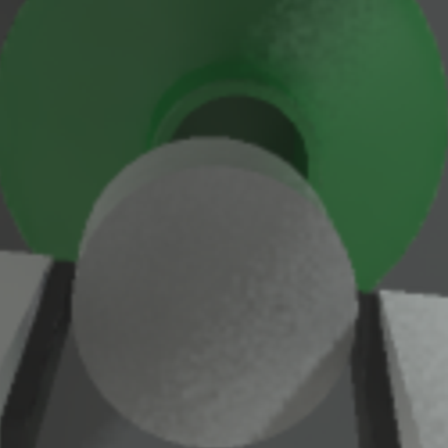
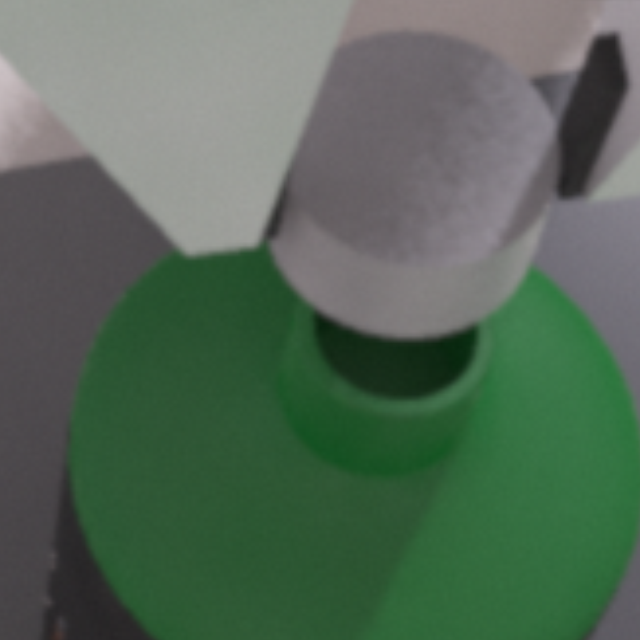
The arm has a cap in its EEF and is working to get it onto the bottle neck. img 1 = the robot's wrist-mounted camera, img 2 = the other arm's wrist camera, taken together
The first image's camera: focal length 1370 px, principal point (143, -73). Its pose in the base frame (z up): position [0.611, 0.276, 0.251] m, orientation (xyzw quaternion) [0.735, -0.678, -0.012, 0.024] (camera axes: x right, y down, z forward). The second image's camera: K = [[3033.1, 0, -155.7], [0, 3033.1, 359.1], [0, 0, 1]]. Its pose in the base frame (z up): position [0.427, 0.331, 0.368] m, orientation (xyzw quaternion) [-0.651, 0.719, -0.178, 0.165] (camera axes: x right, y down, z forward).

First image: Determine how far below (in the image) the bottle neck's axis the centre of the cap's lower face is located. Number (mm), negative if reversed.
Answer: 3.3

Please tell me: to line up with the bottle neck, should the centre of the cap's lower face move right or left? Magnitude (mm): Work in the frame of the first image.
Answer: 5.2 mm right

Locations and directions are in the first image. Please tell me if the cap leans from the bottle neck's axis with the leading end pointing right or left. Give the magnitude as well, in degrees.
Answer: 1° right

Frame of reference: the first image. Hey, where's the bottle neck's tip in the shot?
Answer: (236, 166)

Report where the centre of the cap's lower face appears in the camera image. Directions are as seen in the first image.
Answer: (208, 264)

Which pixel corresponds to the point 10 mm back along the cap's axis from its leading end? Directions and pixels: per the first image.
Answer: (212, 295)

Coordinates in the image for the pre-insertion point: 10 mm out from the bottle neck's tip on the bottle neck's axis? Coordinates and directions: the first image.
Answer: (243, 185)

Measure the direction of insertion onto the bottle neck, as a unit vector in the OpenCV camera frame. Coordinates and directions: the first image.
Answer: [-0.01, -0.05, 1.00]

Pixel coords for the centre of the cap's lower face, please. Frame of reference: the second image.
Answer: (399, 221)

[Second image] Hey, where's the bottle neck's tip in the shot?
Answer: (395, 327)

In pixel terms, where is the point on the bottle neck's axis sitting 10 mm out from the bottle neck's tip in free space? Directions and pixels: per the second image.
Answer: (410, 281)

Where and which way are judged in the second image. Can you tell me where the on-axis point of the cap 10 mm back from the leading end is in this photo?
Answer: (413, 166)

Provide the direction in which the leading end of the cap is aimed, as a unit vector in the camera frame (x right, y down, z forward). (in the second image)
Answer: [0.03, 0.47, 0.88]

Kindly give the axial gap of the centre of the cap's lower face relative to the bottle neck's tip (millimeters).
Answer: 29.2

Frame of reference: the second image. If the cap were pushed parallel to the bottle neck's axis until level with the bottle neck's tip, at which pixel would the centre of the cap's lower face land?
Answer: (356, 362)

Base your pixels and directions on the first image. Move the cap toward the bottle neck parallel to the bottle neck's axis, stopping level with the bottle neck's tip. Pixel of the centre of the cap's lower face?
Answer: (193, 193)
